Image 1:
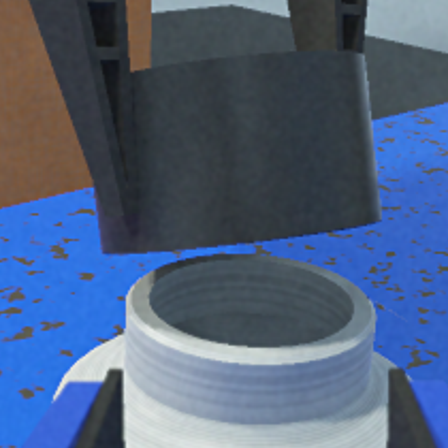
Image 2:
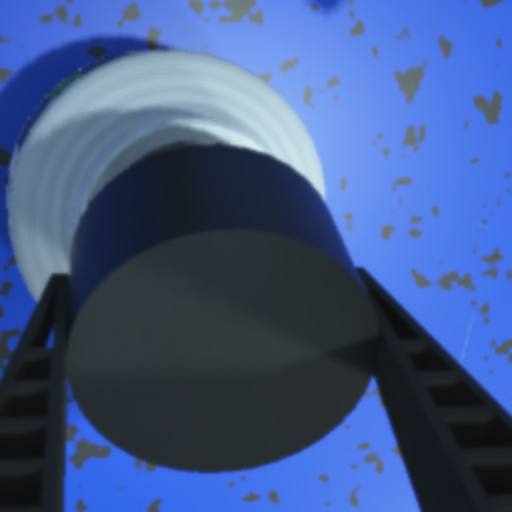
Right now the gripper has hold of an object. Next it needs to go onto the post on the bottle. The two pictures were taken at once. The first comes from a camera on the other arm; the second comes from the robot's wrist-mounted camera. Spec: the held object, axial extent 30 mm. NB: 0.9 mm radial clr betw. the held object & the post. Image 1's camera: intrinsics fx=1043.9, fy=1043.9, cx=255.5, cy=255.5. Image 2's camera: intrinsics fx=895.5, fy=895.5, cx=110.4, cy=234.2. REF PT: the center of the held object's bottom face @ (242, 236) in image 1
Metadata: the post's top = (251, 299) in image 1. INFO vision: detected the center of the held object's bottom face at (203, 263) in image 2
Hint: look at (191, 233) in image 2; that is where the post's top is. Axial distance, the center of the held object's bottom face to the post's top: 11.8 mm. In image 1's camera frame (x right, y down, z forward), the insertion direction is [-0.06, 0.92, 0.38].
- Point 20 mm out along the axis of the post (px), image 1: (258, 200)
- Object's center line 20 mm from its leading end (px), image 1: (229, 130)
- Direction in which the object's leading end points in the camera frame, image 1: [0.12, 0.99, 0.07]
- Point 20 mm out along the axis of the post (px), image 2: (213, 254)
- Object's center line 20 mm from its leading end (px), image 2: (215, 325)
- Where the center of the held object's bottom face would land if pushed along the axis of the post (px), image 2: (190, 250)
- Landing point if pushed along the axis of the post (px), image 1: (238, 293)
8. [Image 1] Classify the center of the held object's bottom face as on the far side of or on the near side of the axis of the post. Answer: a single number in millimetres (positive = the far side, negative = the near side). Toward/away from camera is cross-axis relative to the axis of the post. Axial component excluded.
2.7
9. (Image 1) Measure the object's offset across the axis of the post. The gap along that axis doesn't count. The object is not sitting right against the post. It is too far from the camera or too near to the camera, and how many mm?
Too far from the camera, by 2.7 mm.
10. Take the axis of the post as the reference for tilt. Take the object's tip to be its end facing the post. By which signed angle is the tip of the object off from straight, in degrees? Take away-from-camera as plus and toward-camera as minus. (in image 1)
-19°
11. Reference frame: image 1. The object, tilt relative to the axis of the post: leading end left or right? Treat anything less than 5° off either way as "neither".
Right
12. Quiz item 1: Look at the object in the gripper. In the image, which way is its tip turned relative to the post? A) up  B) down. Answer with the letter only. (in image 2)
A
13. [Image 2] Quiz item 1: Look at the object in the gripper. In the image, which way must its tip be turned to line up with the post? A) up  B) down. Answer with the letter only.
B
